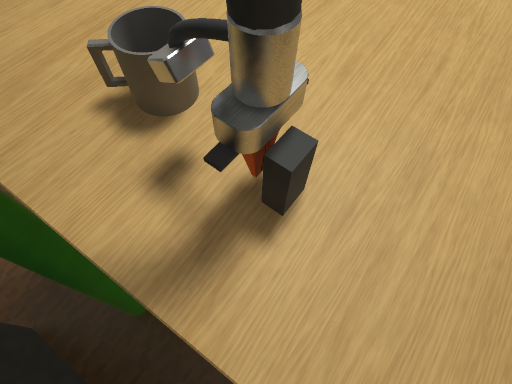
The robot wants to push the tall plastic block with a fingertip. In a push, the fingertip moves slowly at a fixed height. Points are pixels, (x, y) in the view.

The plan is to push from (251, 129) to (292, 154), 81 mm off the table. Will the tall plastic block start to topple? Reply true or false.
true
